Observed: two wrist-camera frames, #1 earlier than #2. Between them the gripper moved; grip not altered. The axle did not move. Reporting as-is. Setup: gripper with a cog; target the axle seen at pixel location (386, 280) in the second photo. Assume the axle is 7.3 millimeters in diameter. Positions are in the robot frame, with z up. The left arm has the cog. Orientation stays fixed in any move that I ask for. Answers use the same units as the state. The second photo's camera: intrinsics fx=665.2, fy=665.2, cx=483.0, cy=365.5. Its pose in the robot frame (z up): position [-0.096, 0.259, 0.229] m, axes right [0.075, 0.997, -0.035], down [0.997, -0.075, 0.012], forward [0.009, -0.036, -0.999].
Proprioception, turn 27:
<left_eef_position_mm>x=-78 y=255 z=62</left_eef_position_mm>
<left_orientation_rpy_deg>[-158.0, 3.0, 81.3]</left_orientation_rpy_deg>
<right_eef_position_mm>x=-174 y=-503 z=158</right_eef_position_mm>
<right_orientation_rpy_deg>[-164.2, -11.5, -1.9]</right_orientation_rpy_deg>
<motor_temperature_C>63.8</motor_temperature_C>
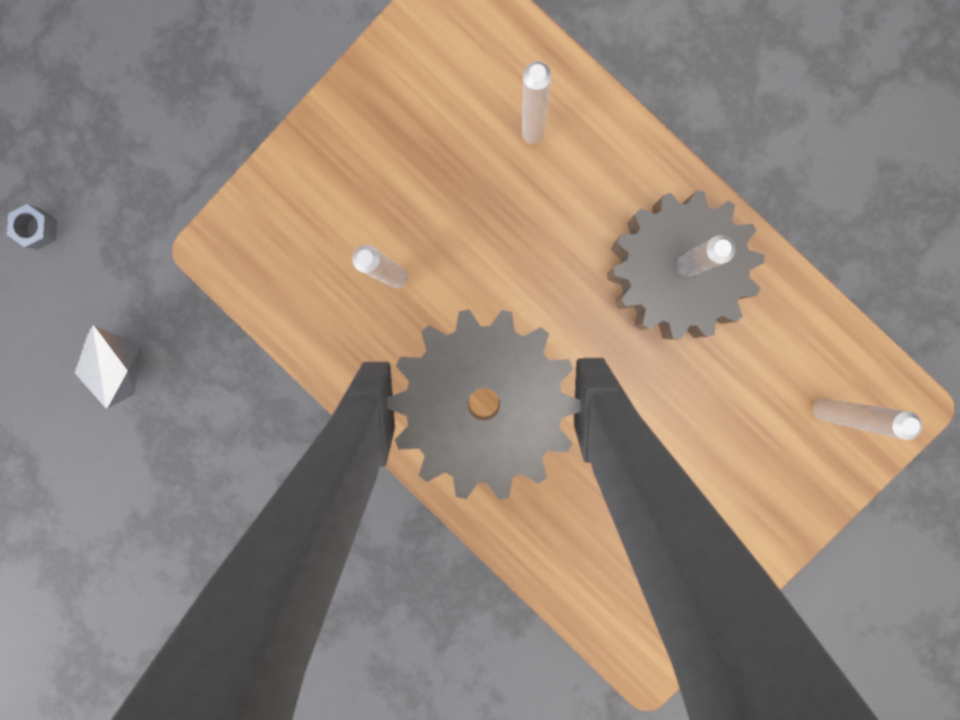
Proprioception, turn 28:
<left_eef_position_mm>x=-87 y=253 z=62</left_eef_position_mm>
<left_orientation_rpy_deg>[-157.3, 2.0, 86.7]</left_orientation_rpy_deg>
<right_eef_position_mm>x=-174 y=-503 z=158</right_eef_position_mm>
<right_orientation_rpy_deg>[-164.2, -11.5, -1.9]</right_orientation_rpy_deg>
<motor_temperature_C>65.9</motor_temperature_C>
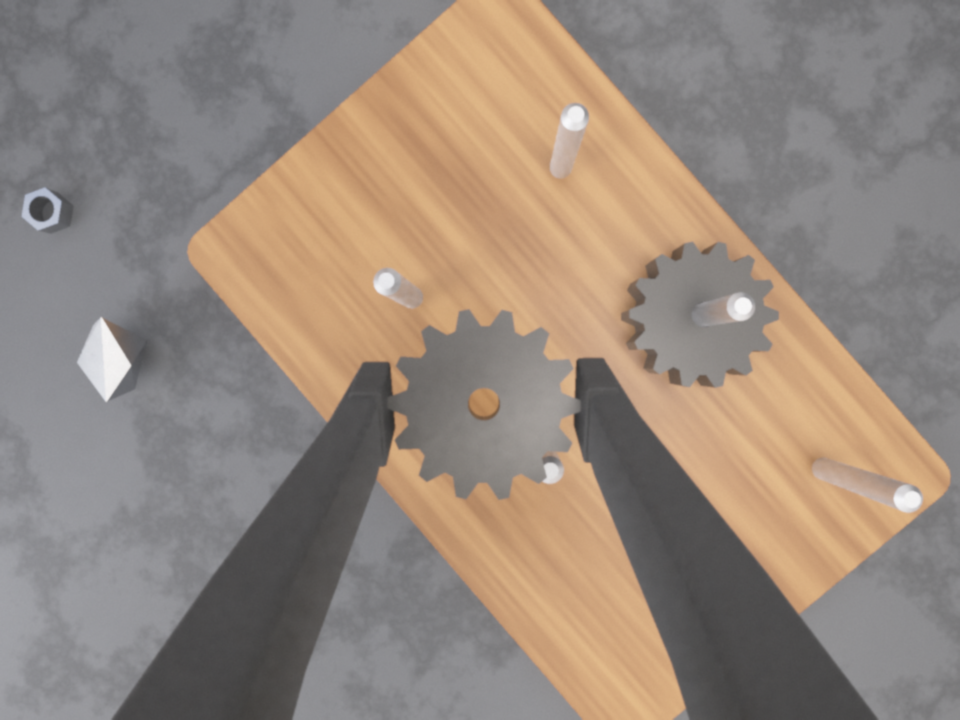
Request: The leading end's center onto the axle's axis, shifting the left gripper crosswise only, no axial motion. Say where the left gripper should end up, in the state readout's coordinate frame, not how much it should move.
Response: x=-120 y=230 z=62
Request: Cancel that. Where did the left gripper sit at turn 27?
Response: x=-78 y=255 z=62
